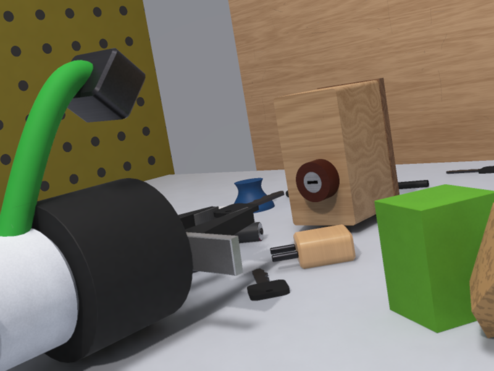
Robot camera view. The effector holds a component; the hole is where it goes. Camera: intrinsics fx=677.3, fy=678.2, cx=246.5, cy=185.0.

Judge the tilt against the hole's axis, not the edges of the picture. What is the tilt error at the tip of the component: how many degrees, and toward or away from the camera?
3° toward the camera
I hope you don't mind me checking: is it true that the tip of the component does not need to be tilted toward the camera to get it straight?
Yes
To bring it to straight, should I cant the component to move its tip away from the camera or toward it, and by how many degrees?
Tip away from the camera, 3°
